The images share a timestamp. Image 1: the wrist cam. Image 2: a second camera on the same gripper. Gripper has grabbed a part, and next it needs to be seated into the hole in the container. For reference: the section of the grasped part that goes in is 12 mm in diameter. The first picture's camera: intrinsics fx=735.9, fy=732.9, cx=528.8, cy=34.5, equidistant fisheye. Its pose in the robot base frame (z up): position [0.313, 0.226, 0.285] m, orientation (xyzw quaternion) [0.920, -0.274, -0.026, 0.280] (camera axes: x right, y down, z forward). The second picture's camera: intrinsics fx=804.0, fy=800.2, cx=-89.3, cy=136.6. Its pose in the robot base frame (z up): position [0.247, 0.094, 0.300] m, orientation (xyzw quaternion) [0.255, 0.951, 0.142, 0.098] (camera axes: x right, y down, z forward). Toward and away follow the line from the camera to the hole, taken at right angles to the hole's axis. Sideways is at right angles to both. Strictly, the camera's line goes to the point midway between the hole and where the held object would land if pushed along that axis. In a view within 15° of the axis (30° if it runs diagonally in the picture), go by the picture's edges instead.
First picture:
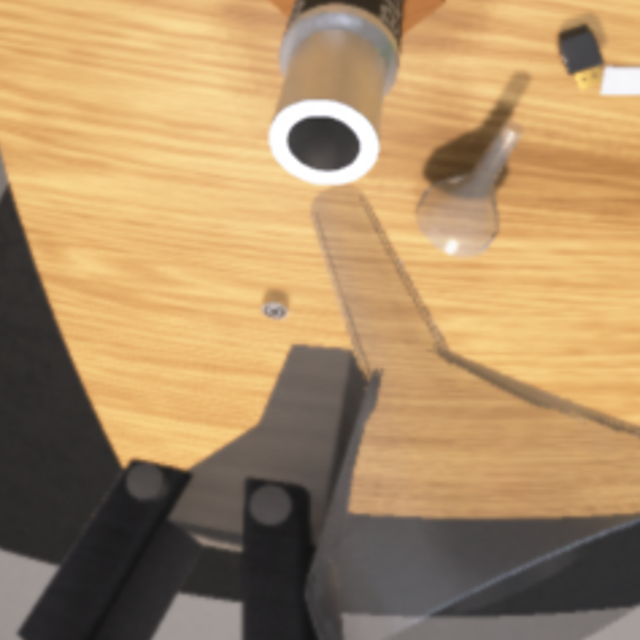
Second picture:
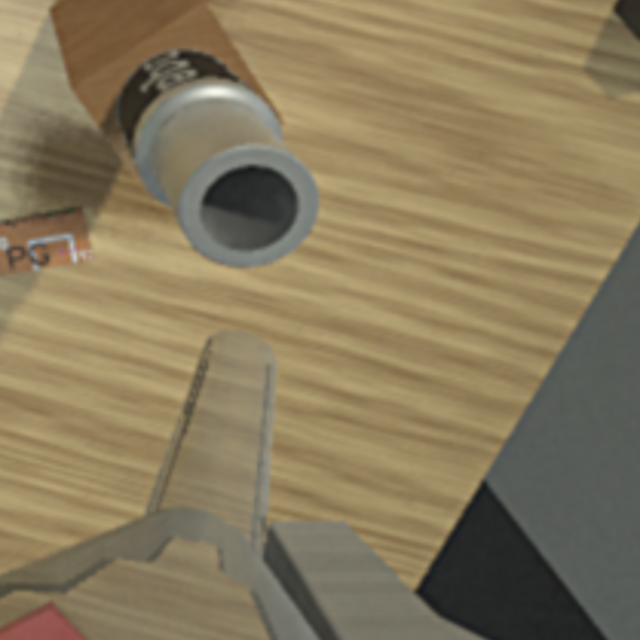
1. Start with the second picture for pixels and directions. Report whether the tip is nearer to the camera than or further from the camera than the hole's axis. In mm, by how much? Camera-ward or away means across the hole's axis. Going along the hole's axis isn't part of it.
4.8 mm further

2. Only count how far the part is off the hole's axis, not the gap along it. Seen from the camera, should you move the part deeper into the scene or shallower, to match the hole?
Shallower

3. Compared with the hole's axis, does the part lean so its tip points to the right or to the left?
Right

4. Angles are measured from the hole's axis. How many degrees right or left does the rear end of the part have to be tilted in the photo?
19° right.

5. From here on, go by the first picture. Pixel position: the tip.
[338, 208]

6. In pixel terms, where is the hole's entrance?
[323, 144]

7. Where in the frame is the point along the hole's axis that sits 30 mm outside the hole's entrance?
[305, 257]

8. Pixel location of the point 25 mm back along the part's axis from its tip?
[386, 320]

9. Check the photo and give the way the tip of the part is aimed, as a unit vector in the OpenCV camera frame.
[-0.45, -0.44, 0.78]

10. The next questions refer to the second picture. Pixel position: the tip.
[238, 360]

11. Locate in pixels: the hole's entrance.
[248, 209]

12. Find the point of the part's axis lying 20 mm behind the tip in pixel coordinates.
[218, 456]

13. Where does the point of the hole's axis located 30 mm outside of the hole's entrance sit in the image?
[313, 301]

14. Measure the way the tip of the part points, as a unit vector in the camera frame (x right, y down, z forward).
[0.45, -0.33, 0.83]

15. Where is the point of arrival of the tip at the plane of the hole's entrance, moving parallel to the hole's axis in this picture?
[193, 263]

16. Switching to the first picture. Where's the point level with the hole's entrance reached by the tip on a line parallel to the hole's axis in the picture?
[353, 100]
